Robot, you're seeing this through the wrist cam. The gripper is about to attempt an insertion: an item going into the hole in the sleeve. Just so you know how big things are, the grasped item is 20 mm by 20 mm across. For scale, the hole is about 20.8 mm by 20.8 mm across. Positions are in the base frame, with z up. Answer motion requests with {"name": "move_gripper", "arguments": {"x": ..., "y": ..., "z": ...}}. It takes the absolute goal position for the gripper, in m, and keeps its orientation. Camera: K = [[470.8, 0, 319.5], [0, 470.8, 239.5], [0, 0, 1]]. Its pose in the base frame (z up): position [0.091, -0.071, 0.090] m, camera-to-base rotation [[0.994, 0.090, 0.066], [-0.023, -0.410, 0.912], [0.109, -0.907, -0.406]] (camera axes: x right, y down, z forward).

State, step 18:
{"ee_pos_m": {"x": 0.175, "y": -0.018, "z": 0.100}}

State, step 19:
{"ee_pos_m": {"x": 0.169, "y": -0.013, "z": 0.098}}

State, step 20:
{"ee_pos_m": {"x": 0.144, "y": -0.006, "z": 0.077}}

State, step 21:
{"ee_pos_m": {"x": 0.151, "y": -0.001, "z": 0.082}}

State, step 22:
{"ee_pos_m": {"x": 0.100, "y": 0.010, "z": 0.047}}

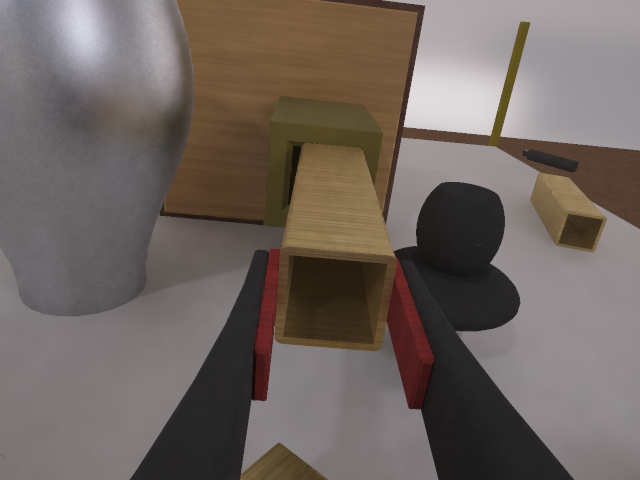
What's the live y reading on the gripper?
0.010 m
